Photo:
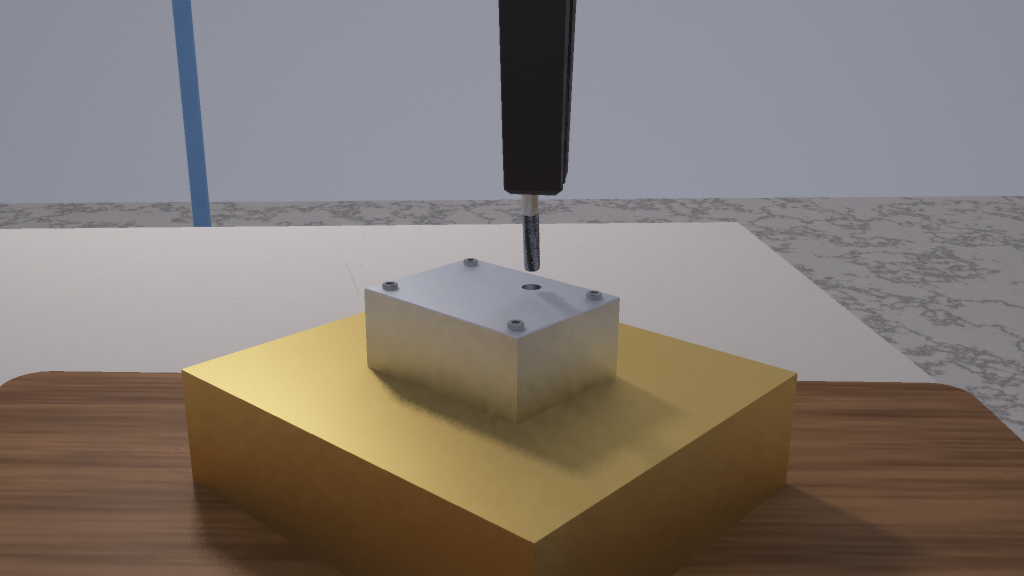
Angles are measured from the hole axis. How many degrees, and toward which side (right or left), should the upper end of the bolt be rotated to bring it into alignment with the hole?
2° to the right
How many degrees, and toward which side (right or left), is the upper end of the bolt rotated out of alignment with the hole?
2° to the left
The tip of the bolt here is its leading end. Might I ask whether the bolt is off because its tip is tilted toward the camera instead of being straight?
No
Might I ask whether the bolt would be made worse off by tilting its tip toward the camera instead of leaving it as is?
No
